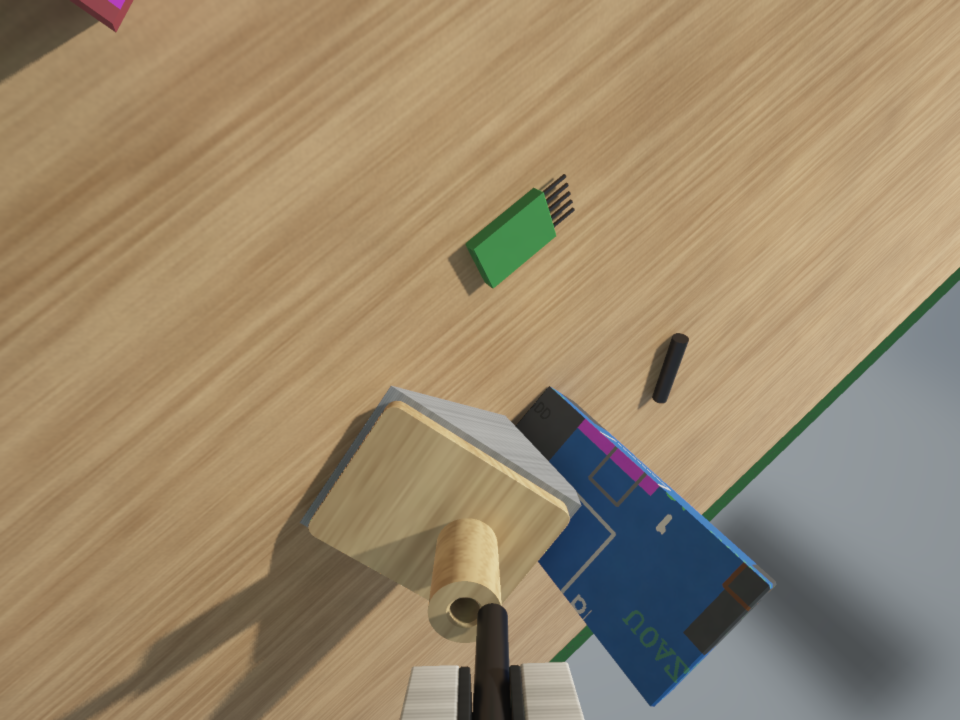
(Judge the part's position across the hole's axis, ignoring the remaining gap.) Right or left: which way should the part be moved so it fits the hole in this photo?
left
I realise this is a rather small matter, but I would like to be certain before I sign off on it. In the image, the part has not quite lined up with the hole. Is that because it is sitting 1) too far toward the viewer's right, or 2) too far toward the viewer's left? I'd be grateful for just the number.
1
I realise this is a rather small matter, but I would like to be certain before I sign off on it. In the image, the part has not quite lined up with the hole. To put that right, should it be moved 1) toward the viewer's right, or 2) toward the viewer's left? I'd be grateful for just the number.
2
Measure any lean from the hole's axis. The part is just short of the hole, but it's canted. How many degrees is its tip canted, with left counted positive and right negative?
-2°
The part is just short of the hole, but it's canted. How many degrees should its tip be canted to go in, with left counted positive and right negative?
+2°
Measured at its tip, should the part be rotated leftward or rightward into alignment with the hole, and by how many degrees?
Leftward, 2°
